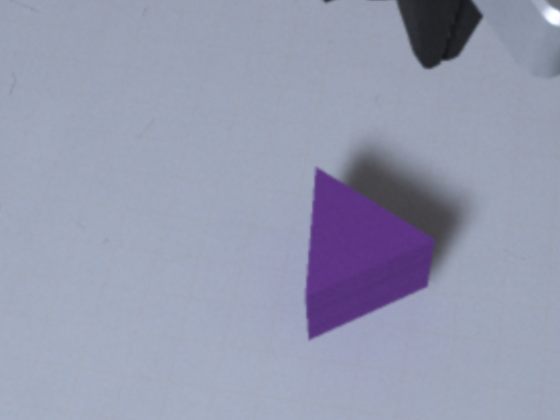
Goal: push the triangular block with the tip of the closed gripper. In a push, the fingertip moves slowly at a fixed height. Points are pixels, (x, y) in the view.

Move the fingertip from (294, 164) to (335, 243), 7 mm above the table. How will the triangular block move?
It slides along with almost no turn.
